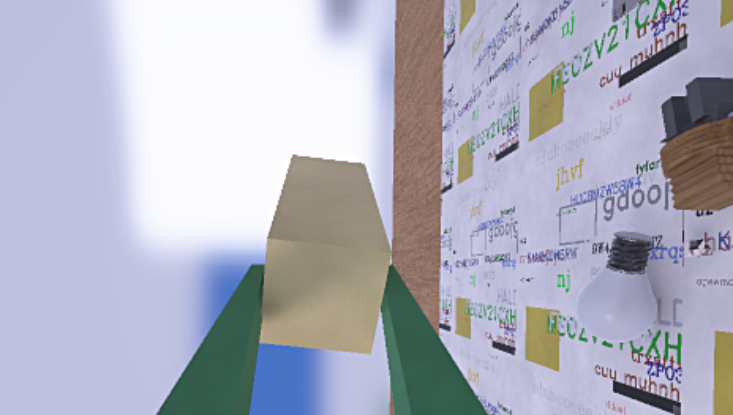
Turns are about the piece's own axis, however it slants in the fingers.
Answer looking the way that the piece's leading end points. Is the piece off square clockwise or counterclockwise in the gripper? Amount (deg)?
Clockwise, 7°
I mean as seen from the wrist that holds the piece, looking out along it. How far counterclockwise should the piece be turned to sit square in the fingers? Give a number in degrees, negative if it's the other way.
7
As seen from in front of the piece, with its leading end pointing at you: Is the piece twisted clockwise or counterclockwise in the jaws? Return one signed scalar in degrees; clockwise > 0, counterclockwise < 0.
-7
